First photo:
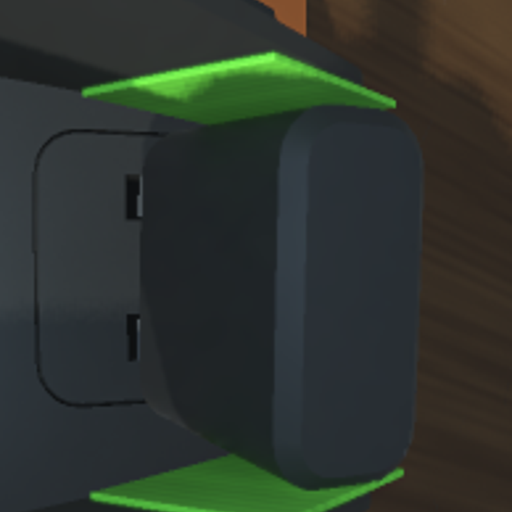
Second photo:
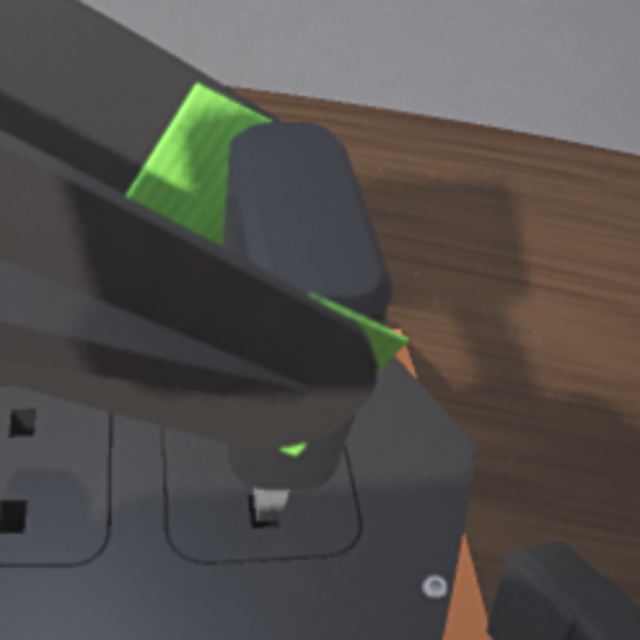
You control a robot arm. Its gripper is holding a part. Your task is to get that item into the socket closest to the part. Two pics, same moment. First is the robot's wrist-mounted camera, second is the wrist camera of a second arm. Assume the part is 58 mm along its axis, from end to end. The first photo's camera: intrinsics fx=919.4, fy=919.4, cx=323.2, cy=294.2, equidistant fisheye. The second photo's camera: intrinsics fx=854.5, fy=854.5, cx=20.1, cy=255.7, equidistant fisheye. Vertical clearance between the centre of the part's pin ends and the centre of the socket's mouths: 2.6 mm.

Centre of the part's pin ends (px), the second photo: (260, 453)
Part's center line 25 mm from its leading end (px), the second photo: (278, 364)
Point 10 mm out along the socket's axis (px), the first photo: (163, 264)
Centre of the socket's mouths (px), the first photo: (140, 267)

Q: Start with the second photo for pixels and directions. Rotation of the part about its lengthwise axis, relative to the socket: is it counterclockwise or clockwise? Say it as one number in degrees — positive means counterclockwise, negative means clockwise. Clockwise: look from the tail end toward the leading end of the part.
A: 0
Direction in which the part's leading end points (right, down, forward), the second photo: [0.10, 0.73, 0.68]
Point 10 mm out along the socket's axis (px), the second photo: (261, 425)
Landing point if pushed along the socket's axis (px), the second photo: (259, 462)
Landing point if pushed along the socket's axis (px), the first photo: (143, 268)
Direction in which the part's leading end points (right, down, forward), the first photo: [-0.53, -0.08, 0.85]

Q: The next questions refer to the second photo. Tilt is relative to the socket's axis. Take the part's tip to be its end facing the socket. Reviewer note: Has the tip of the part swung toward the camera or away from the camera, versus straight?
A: The tip has swung 5° away from the camera.

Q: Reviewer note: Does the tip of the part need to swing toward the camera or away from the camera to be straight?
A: The tip needs to swing 5° toward the camera.
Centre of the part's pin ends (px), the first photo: (148, 267)

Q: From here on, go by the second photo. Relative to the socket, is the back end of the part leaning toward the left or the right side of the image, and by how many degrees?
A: Toward the right side, 2 degrees

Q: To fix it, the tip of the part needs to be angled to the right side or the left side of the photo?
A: It needs to be angled to the right side.

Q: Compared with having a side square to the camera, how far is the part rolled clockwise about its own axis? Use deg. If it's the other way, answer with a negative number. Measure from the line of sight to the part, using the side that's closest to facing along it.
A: -16
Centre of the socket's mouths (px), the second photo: (257, 461)

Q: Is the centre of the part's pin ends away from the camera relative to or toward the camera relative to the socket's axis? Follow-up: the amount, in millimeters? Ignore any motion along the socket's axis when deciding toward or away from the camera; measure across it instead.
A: 0.1 mm toward

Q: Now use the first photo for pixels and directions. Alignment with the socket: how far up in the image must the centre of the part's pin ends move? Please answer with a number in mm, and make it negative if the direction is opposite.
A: 0.3
